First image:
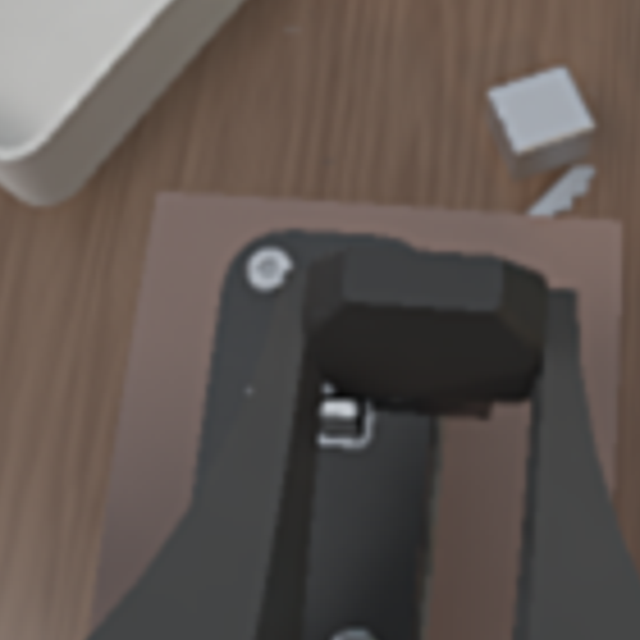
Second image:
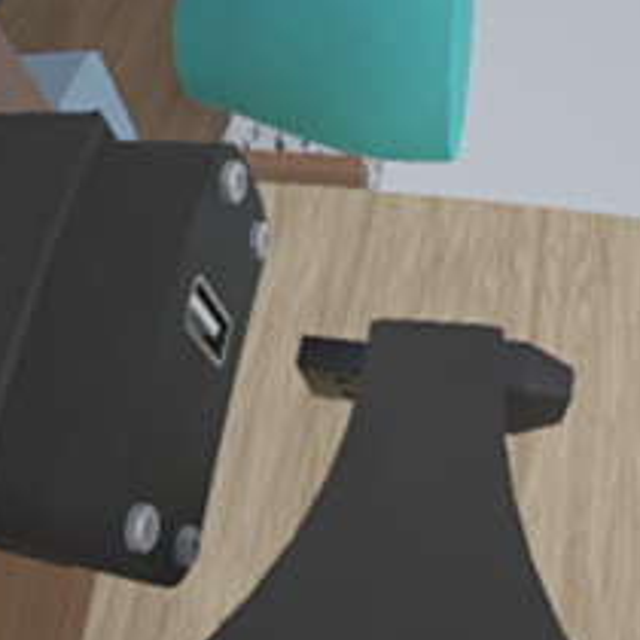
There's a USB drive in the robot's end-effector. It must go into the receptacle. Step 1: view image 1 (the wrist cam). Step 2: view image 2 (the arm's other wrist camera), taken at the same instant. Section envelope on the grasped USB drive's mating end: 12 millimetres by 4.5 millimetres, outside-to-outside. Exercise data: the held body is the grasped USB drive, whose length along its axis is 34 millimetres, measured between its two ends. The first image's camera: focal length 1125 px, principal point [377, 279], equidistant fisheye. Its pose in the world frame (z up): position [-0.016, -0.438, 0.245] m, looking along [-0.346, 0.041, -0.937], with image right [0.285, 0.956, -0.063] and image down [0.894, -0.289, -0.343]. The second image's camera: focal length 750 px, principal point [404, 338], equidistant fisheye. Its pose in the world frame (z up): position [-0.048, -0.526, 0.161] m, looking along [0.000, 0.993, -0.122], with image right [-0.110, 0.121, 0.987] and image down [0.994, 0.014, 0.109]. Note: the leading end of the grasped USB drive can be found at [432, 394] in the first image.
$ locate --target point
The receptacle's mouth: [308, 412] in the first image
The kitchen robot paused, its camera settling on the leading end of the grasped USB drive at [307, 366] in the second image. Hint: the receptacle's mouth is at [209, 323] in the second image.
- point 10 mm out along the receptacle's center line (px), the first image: [295, 389]
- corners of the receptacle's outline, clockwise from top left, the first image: [253, 384], [369, 393], [364, 441], [247, 430]
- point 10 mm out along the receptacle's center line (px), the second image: [290, 332]
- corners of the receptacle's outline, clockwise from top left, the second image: [198, 278], [229, 324], [220, 363], [186, 321]
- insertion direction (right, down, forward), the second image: [-0.99, -0.11, 0.12]
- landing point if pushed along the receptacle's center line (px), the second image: [241, 358]
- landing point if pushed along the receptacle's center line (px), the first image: [433, 415]

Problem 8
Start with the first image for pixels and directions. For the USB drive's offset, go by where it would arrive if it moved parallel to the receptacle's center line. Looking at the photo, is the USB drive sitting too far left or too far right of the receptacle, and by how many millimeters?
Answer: Too far right, 13.5 mm

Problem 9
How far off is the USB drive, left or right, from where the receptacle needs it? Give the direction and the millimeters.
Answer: 13.5 mm right

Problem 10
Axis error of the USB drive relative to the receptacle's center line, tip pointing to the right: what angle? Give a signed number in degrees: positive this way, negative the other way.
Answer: 0

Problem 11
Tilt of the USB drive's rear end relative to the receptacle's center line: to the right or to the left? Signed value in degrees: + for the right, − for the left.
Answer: 0
